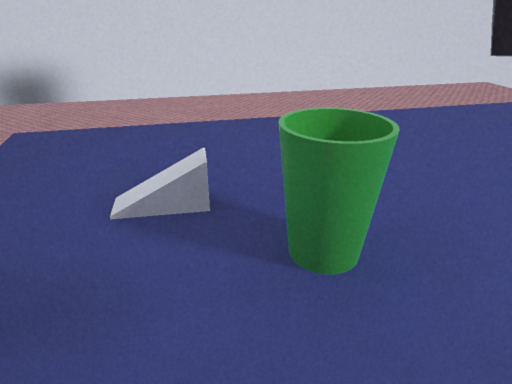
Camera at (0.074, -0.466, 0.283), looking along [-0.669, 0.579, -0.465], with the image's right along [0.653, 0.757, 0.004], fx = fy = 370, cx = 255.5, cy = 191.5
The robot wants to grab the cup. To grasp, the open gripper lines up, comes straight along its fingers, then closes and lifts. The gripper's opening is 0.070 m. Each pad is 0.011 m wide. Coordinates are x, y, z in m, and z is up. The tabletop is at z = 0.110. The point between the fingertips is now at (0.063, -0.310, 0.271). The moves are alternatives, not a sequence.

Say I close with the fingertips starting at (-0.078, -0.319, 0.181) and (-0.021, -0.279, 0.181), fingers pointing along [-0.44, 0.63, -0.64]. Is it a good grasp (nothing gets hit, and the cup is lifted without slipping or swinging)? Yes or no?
No

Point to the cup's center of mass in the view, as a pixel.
(329, 195)

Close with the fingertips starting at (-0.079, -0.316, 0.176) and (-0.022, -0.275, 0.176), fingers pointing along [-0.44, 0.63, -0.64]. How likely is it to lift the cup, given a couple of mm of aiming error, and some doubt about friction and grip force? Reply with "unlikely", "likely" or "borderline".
unlikely
